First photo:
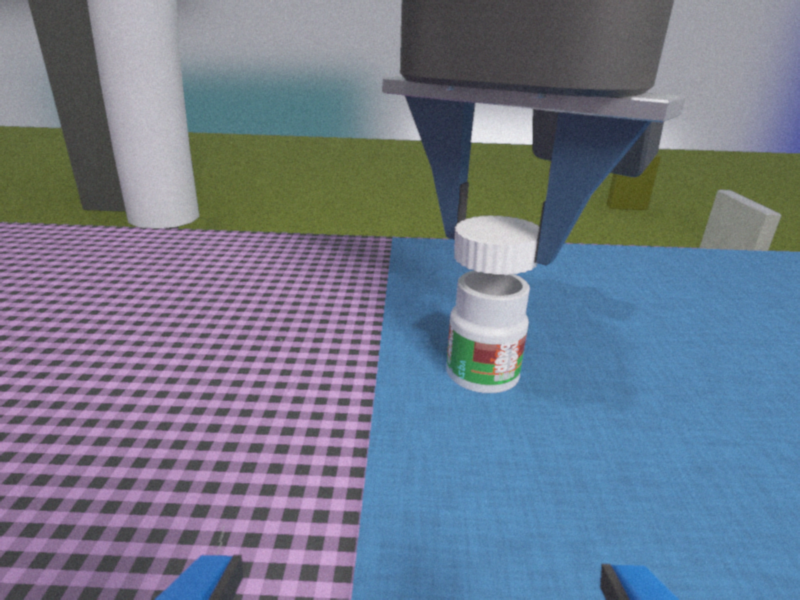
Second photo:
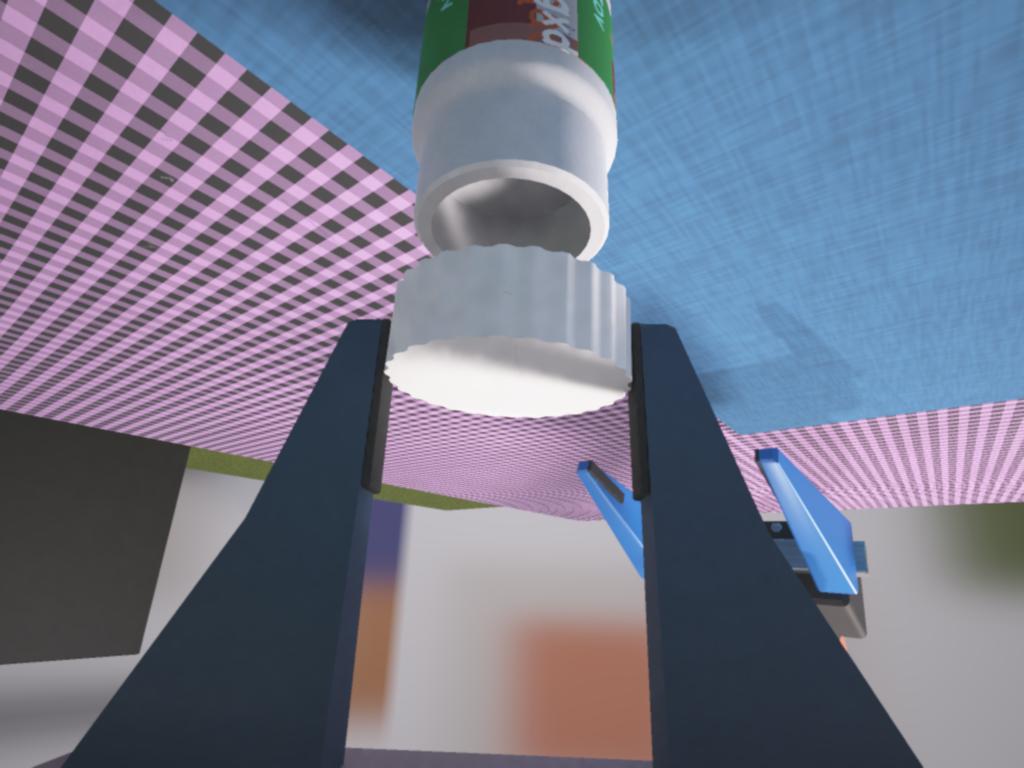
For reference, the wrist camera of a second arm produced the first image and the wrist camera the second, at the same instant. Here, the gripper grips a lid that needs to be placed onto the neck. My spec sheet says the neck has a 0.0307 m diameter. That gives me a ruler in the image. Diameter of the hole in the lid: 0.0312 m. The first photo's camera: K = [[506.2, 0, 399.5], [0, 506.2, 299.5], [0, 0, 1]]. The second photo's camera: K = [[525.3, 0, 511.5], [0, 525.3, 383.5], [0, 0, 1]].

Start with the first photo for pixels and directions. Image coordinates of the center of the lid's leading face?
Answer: (496,256)
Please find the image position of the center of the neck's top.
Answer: (493,282)
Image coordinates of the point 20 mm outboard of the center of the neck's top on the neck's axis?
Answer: (498,239)
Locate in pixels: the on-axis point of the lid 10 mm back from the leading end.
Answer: (498,234)
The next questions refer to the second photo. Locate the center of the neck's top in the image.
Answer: (511,234)
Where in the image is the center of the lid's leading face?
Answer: (512,310)
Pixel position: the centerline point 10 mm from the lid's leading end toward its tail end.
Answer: (508,371)
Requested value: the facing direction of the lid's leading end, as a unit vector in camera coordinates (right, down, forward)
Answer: [0.06, -0.95, 0.32]
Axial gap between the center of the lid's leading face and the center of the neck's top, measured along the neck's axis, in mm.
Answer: 13 mm
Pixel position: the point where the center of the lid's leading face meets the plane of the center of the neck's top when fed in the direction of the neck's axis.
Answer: (514,240)
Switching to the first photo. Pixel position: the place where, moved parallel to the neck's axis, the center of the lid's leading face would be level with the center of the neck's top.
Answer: (493,284)
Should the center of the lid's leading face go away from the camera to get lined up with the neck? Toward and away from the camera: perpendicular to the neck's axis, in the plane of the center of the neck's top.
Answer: yes
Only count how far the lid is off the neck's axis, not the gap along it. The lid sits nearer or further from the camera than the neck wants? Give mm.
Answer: Nearer, 2 mm.
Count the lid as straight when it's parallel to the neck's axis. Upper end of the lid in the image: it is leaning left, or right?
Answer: left
